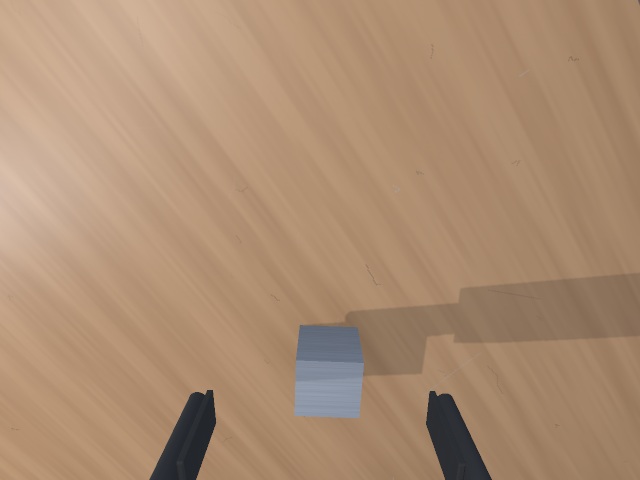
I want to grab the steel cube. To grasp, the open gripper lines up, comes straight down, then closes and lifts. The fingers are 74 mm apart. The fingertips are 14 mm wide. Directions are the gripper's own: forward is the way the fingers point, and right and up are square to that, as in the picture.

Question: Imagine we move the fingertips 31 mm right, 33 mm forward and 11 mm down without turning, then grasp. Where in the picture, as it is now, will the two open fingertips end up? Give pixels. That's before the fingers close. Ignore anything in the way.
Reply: (307, 372) and (474, 373)

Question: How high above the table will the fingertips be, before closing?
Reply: 14 mm

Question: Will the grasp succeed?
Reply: No.

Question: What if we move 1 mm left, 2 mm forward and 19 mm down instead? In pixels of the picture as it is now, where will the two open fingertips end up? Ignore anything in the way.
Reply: (216, 444) and (417, 445)

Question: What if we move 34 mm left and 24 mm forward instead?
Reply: (148, 363) and (328, 363)

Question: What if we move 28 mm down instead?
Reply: (221, 467) and (420, 468)

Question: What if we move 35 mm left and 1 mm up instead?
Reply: (114, 402) and (326, 404)

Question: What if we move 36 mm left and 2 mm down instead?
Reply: (113, 409) and (324, 410)
